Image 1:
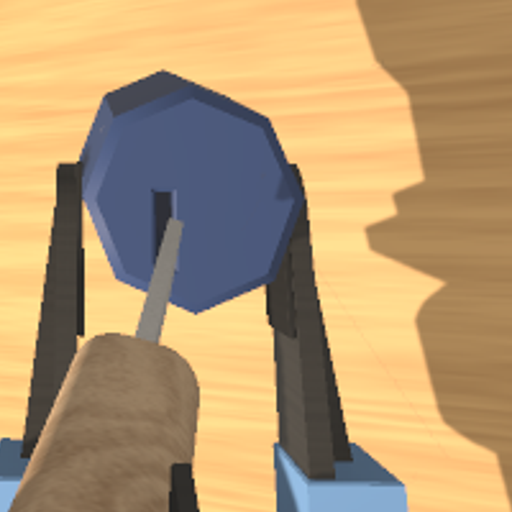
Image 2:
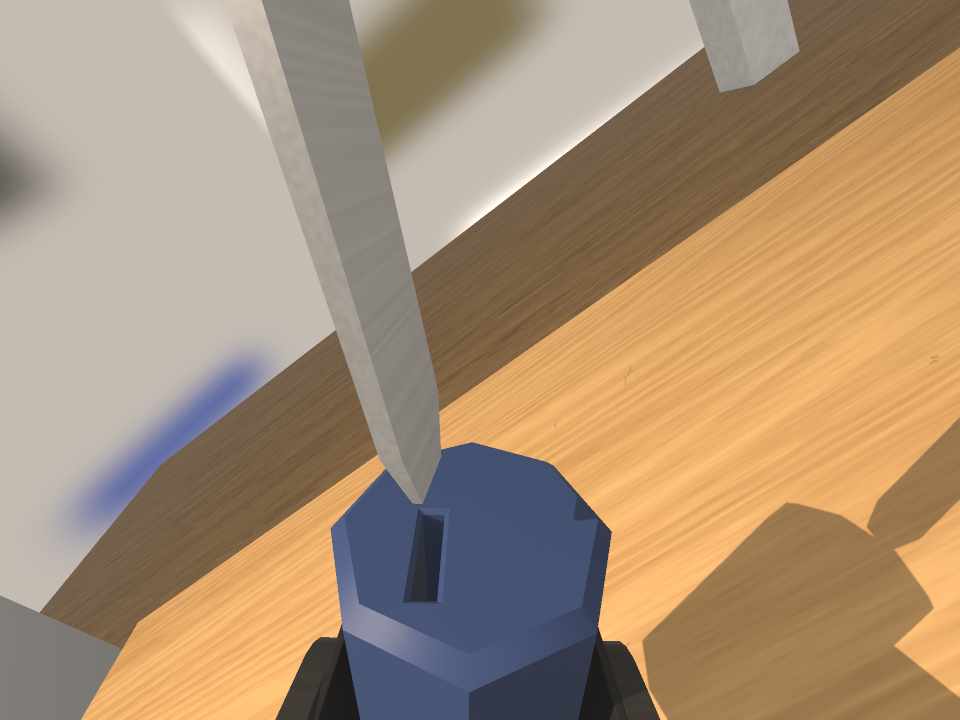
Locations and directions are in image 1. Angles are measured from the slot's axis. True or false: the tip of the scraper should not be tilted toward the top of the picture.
True
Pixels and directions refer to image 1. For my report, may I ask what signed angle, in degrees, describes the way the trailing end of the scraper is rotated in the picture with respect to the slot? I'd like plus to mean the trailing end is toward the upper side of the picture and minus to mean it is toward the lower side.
-3°
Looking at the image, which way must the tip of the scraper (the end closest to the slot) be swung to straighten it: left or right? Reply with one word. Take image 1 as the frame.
left
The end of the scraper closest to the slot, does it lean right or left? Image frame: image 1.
It leans right.
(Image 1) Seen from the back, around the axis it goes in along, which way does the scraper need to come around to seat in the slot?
Counterclockwise
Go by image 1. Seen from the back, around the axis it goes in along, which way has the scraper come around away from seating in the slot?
Clockwise
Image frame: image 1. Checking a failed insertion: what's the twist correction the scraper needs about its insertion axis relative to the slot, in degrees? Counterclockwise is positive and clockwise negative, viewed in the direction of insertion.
12°
